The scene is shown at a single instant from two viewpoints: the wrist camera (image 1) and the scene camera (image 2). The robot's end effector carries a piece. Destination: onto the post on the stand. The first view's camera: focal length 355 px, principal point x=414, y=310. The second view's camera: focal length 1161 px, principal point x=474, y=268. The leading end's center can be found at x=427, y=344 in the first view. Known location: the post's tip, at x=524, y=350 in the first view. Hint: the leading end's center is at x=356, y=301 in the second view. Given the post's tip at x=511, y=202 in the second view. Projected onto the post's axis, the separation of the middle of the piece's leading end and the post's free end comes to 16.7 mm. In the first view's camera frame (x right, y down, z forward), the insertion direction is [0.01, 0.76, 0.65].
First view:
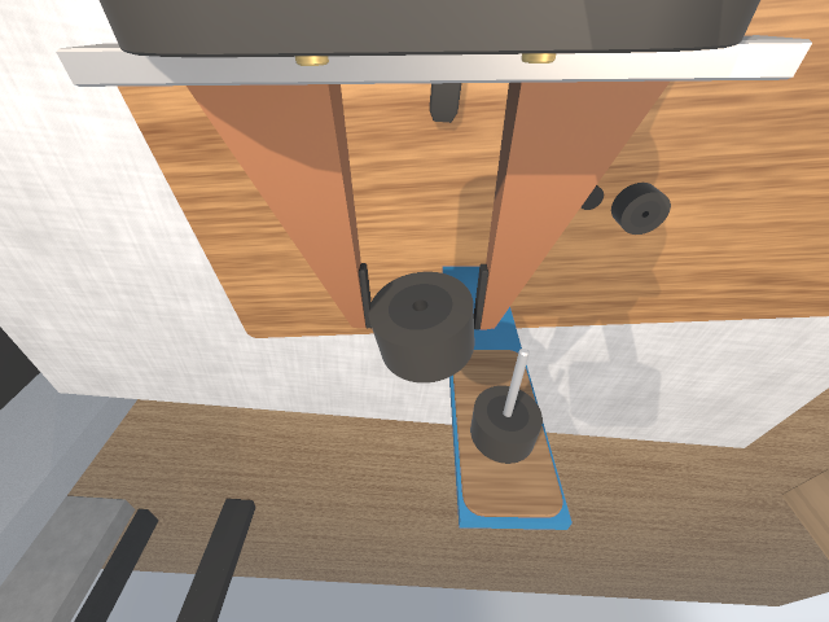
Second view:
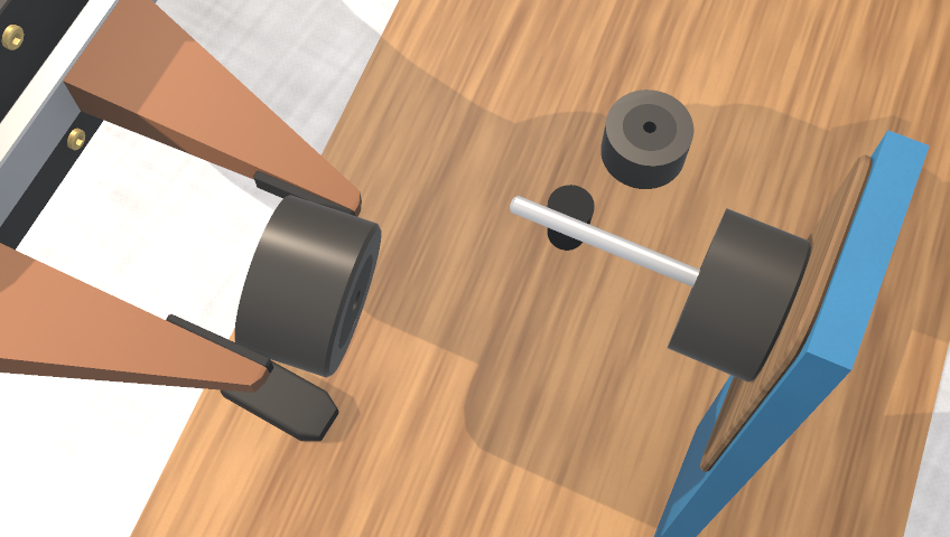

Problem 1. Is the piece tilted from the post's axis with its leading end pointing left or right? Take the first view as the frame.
Right
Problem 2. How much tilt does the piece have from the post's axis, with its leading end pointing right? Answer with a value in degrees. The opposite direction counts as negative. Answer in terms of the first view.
+6
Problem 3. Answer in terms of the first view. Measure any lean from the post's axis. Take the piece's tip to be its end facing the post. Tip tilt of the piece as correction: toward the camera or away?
As correction, the tip should be tilted 7° toward the camera.
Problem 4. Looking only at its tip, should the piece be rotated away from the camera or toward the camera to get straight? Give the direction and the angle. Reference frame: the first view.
Toward the camera, 7°
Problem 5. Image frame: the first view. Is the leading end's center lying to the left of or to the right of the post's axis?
Left
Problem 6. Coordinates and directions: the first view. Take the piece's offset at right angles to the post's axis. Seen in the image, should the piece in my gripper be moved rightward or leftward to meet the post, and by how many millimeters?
Rightward, 35.1 mm
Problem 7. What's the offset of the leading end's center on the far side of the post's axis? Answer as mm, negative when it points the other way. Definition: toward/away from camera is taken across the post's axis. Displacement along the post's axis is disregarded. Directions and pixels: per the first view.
-21.4
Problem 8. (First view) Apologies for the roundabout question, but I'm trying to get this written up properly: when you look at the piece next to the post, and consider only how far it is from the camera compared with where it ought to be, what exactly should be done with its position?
Move it farther from the camera
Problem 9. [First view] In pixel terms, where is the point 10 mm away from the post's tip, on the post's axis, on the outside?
x=529, y=332
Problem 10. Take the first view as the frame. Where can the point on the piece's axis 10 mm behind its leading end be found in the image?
x=423, y=324
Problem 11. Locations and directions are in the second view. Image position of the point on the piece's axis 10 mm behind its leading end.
x=308, y=285
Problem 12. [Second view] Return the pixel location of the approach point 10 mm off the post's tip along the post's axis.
x=470, y=185
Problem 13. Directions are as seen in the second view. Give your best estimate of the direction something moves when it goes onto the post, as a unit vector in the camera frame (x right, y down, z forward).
[0.91, 0.38, -0.17]
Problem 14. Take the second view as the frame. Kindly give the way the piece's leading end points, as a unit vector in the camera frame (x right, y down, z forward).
[0.95, 0.31, -0.03]
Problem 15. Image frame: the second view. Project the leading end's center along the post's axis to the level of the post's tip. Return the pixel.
x=432, y=334
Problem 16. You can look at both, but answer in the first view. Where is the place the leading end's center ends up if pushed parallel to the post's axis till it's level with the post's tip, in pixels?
x=426, y=375
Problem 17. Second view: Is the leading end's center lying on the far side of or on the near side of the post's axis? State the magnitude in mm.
26.7 mm to the near side
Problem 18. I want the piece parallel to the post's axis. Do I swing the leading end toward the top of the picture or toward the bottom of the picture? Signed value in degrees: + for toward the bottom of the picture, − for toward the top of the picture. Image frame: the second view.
+5
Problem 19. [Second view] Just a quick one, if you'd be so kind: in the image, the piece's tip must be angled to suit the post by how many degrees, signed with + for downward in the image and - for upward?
+5°
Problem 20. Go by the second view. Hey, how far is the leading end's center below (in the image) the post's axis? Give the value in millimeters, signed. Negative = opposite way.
+31.4
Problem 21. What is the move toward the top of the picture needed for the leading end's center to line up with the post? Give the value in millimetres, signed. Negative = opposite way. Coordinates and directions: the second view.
+31.4
